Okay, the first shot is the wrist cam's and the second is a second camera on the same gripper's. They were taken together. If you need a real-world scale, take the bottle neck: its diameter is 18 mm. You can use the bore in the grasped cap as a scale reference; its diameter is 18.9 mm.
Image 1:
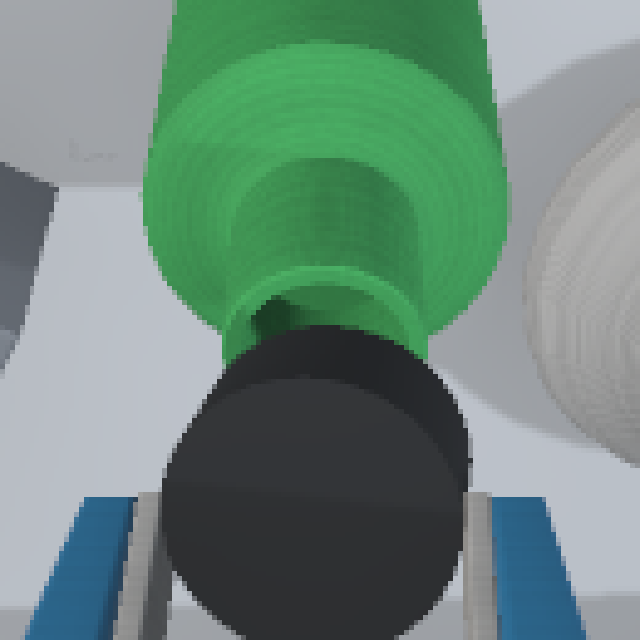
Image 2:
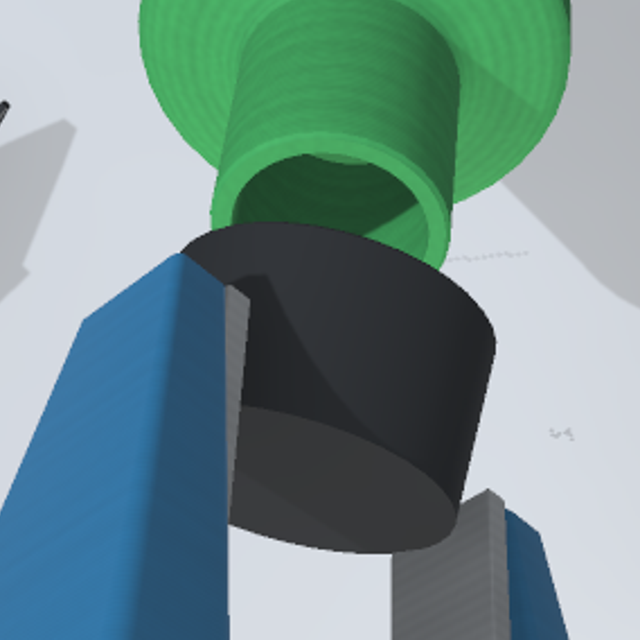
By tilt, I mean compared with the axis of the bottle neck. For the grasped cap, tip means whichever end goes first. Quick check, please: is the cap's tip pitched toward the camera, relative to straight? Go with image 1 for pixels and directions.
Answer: No
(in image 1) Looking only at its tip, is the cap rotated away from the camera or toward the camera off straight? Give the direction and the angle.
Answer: Away from the camera, 19°
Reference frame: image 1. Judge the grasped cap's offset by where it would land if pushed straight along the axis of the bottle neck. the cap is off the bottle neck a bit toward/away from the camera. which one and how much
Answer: away, 2 mm
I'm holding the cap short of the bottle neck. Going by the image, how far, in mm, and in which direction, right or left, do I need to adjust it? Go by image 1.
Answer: 1 mm, left
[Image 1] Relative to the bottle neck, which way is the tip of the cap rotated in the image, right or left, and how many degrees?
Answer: Right, 7 degrees
